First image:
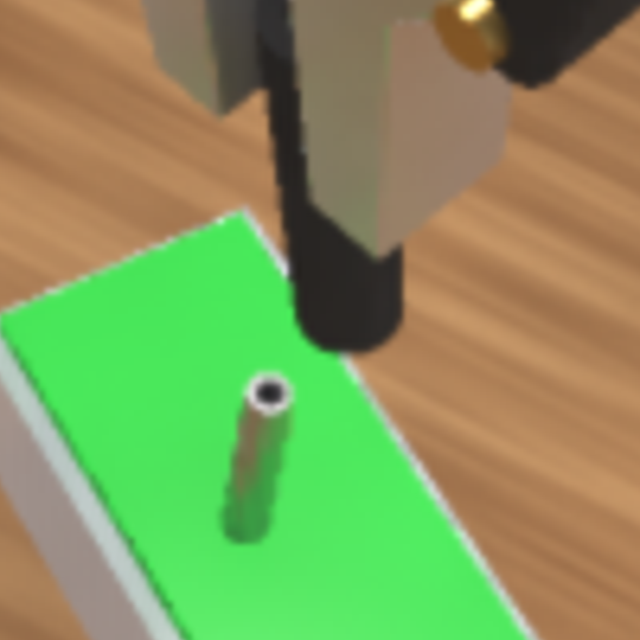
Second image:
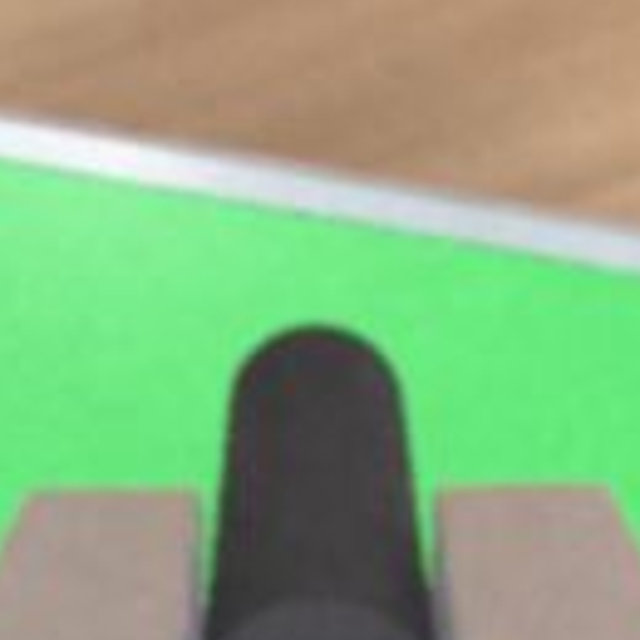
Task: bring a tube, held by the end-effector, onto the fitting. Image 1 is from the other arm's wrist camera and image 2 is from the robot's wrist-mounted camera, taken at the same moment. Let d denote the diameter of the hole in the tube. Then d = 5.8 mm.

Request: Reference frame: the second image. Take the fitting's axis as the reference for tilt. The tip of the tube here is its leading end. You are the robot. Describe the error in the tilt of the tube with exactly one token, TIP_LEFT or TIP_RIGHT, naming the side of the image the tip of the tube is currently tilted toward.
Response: TIP_RIGHT
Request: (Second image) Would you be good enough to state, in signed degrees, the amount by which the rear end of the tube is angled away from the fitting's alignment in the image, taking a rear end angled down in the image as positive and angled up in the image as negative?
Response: +8.7°
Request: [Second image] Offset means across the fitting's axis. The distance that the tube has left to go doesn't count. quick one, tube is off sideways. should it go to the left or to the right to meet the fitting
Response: to the right
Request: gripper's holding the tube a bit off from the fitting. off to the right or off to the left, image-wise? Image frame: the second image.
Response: to the left
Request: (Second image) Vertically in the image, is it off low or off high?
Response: High
